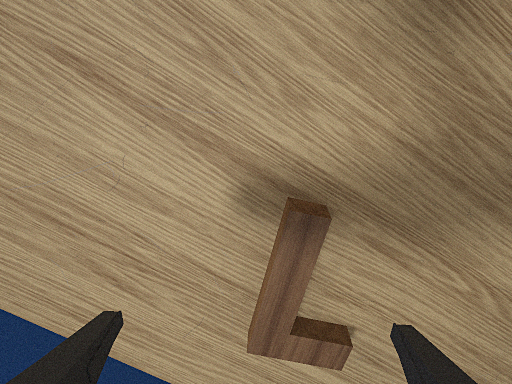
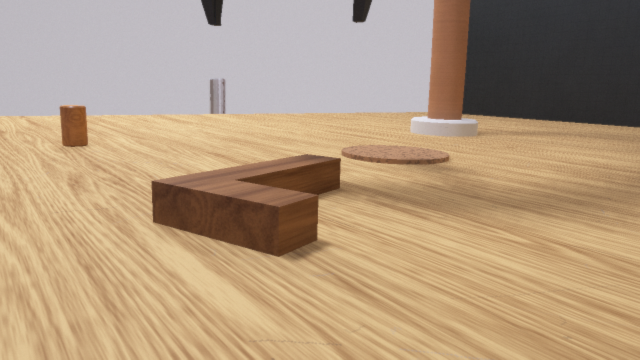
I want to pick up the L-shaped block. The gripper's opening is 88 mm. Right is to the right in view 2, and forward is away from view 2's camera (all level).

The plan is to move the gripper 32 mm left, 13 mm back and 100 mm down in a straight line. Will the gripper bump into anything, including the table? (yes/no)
yes
